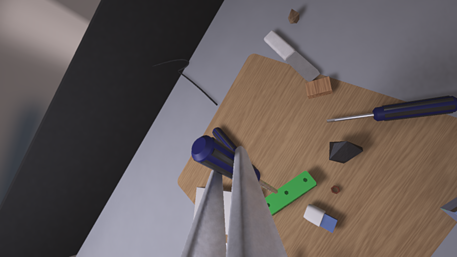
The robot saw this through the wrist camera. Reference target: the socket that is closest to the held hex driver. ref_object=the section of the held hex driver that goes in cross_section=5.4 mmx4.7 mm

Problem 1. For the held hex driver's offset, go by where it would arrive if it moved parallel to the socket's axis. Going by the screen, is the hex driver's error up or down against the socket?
The error is down on the screen.
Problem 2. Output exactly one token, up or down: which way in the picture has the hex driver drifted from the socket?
down
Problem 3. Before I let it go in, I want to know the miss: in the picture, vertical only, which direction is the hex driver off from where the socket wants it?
Down
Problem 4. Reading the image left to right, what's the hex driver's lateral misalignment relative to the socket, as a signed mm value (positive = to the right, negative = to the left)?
-5.0 mm
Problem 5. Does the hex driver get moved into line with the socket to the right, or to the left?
right
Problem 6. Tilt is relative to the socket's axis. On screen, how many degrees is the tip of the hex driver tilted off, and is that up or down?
9°, down
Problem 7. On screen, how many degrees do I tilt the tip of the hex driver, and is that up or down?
9°, up
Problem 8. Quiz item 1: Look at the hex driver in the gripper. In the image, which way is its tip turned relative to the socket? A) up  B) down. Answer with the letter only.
B
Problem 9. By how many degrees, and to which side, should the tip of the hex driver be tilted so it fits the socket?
13° to the left
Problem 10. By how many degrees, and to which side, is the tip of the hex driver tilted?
13° to the right
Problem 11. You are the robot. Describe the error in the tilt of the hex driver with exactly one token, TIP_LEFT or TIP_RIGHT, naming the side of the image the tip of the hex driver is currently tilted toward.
TIP_RIGHT
